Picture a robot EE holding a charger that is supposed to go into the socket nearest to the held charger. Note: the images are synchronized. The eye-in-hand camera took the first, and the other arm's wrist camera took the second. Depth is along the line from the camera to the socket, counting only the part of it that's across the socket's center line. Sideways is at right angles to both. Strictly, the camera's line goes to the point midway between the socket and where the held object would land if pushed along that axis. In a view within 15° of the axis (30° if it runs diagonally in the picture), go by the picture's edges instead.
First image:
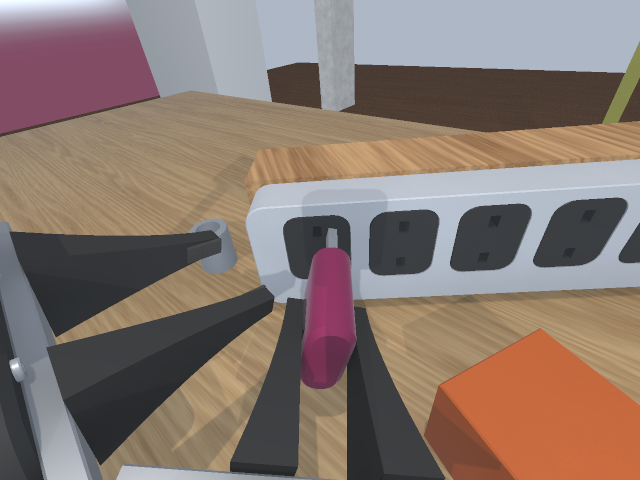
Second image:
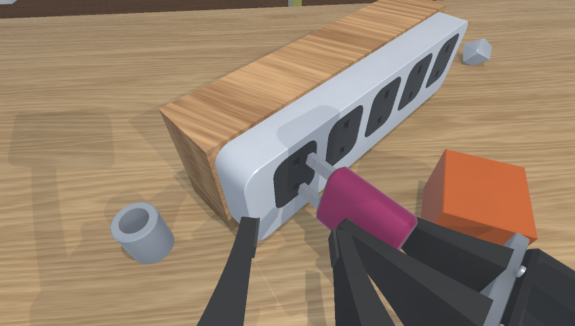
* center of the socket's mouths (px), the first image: [318, 250]
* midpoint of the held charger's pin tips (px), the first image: [326, 251]
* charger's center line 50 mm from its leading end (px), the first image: [325, 337]
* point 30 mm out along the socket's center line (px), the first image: [317, 294]
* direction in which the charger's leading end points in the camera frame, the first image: [0.03, -0.60, 0.80]
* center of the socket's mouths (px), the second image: [296, 176]
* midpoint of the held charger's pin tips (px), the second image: [304, 172]
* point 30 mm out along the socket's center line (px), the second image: [338, 209]
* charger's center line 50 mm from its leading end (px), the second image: [379, 232]
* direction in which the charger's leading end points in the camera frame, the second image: [-0.68, -0.54, 0.48]
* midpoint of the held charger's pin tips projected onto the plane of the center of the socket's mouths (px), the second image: [301, 170]
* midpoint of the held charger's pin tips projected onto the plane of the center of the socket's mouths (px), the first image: [326, 248]
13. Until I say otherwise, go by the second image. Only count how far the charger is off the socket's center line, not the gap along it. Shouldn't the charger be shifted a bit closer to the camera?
Yes
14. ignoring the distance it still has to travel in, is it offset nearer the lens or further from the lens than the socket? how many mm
further from the lens, 1.3 mm
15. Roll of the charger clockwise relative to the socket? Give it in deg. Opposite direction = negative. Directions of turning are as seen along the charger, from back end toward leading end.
15
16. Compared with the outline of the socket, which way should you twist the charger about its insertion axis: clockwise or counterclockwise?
Twist it counterclockwise.
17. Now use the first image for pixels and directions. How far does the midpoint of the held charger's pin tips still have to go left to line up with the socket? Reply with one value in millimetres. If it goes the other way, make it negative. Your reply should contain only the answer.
4.2
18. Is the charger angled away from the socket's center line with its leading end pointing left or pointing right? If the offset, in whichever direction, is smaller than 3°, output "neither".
neither
